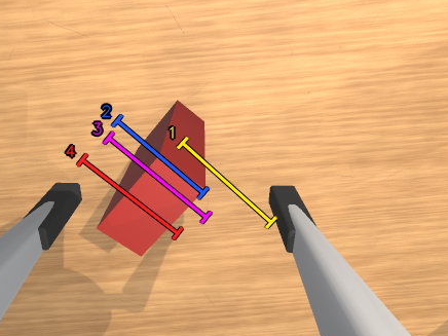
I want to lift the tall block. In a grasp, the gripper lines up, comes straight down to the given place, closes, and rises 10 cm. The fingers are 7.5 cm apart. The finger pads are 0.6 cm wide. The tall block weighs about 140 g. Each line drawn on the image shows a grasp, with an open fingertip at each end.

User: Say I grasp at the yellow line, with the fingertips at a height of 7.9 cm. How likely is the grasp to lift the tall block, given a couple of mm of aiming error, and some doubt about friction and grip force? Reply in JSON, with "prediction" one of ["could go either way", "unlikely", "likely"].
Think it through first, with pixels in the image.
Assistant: Open fingertips: [182, 143] and [271, 222]
Way in: a finger hits the tall block at [158, 157].
Answer: {"prediction": "unlikely"}
